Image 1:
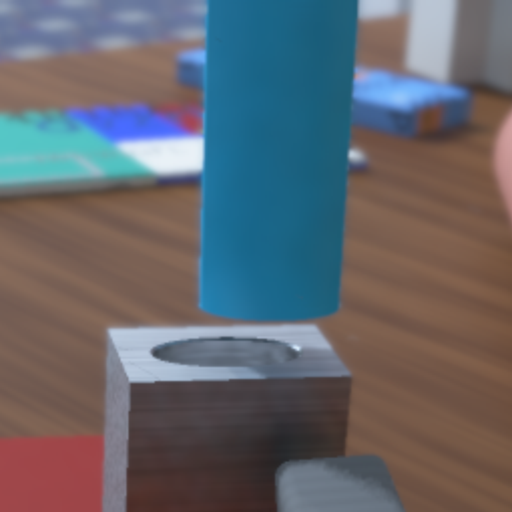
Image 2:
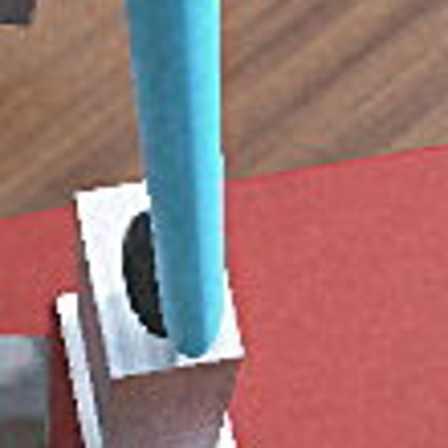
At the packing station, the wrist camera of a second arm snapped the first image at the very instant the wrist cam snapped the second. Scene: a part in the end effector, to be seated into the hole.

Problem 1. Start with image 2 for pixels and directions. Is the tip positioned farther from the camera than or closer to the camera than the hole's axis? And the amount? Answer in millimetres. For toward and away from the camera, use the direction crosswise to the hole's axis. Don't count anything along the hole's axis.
closer, 3.2 mm
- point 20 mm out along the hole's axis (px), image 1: (240, 129)
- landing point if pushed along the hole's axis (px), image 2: (190, 309)
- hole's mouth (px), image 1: (227, 351)
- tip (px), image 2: (192, 296)
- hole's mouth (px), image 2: (158, 273)
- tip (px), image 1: (269, 307)
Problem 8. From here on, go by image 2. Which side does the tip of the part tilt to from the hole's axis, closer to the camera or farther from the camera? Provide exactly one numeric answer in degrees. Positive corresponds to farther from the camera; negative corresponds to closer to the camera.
-1
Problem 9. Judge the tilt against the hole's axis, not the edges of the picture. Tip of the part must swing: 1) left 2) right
1
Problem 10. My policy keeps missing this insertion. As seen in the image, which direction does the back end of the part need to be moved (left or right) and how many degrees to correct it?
Right, 6 degrees
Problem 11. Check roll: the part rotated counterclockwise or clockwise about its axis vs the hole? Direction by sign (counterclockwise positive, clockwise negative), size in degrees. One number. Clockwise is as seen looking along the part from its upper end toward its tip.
-11
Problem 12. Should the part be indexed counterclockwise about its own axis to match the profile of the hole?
yes
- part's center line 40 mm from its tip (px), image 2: (176, 73)
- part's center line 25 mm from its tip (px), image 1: (281, 30)
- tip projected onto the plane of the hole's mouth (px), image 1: (267, 341)
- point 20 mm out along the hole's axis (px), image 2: (168, 183)
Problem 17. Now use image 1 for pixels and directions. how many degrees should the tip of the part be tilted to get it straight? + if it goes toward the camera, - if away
+6°
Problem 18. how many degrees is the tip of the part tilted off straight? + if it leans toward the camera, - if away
-6°
